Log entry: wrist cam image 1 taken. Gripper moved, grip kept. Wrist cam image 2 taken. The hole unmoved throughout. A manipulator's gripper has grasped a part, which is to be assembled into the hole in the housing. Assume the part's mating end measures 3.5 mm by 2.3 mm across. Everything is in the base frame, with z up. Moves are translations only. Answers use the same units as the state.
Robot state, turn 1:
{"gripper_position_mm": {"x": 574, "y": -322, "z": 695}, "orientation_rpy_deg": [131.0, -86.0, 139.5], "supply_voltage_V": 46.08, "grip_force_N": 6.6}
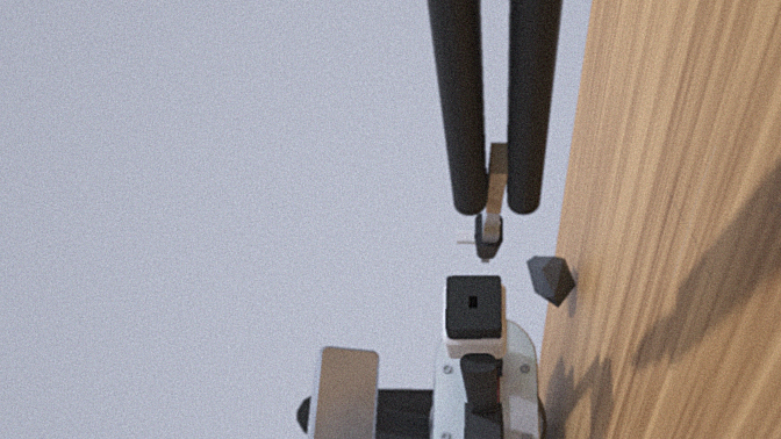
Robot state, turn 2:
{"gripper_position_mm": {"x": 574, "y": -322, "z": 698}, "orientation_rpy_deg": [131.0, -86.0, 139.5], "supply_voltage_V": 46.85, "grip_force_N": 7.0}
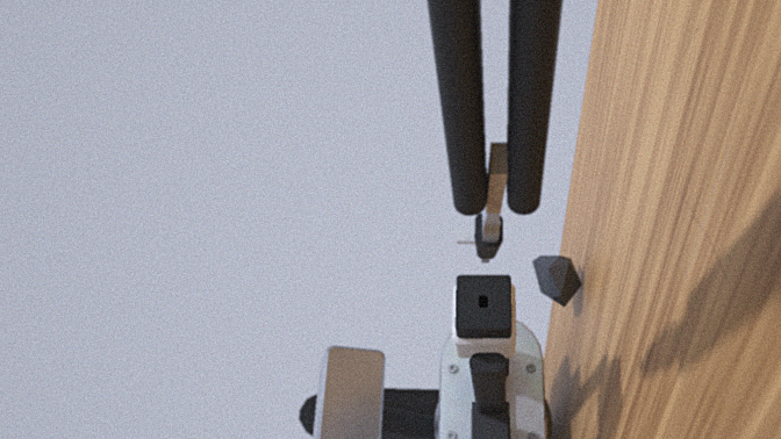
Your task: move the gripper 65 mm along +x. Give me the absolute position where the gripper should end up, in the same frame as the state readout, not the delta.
{"x": 639, "y": -322, "z": 698}
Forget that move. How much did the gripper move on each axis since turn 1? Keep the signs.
{"x": 0, "y": 0, "z": 3}
